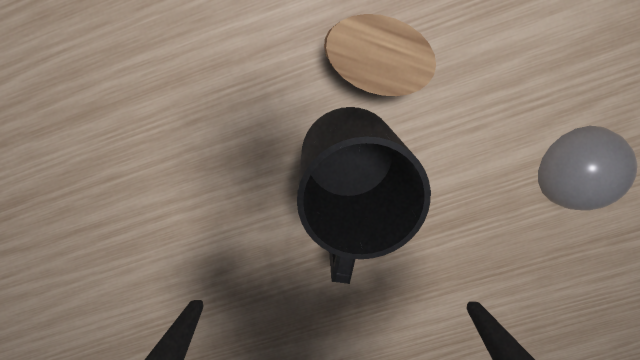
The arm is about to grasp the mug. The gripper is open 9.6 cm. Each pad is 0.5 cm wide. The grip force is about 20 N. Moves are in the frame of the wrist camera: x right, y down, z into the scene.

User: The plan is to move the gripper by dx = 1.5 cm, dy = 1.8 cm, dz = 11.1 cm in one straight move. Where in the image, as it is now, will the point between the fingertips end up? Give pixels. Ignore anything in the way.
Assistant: (351, 274)

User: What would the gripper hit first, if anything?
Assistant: Nothing
